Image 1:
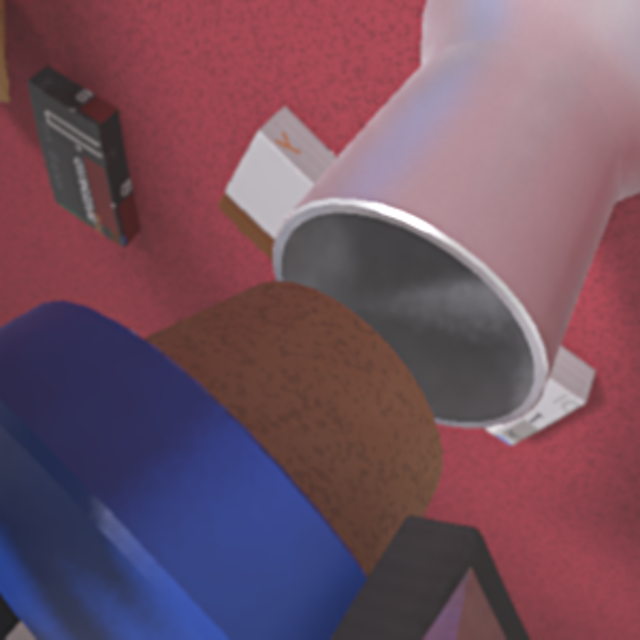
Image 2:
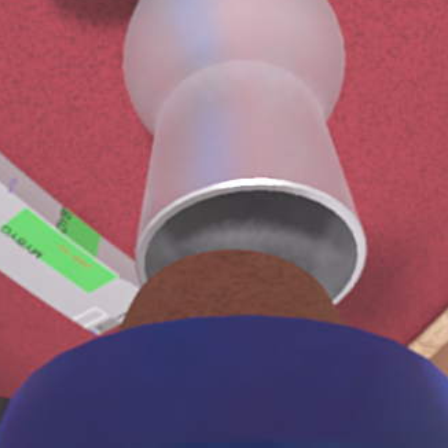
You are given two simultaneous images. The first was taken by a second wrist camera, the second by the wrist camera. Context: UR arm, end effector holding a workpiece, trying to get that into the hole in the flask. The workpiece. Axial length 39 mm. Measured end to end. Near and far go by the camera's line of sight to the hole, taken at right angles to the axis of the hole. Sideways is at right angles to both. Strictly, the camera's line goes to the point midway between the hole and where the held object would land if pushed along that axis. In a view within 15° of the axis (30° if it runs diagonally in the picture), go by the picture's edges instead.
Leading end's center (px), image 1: (326, 405)
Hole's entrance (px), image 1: (401, 329)
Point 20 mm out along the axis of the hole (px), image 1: (331, 462)
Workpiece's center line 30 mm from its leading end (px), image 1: (157, 579)
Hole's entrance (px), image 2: (251, 271)
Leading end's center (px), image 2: (231, 338)
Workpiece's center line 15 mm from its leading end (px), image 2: (233, 416)
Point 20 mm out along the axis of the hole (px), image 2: (260, 379)
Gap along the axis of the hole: 13.5 mm
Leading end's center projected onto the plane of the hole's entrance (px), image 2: (229, 268)
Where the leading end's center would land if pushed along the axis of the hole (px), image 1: (374, 321)
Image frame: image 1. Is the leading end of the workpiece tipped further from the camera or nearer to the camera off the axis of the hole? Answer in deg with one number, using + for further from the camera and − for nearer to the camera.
12
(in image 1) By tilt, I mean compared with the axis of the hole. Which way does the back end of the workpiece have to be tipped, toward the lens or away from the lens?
Away from the lens
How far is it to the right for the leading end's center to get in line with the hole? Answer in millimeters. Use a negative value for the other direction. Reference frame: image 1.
3.2
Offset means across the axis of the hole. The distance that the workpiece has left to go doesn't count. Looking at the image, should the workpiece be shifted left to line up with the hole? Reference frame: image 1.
No
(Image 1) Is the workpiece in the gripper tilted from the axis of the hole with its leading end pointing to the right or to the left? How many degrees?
Right, 12°
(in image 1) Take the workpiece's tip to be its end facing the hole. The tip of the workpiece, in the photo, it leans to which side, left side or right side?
right
